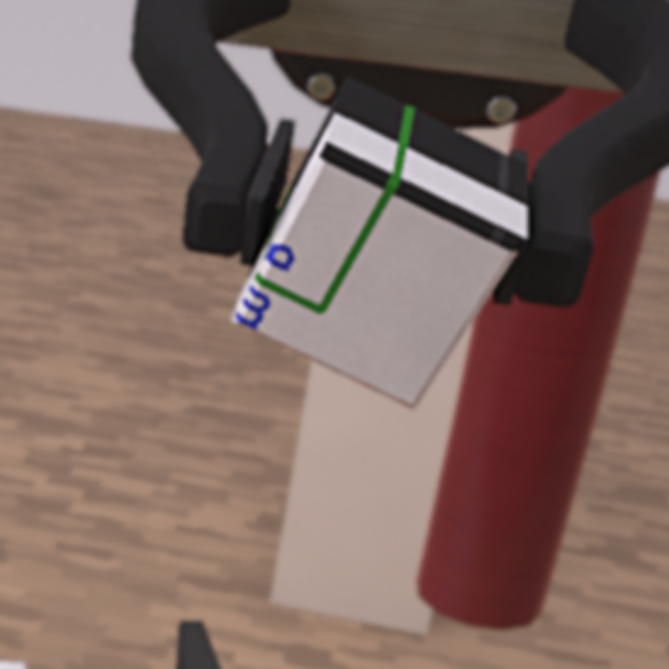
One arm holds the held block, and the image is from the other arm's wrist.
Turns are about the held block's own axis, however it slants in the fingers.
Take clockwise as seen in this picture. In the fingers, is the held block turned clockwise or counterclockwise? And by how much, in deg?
clockwise, 18.5°
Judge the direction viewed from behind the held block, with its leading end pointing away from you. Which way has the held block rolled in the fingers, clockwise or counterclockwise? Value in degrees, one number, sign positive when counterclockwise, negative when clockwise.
18.5
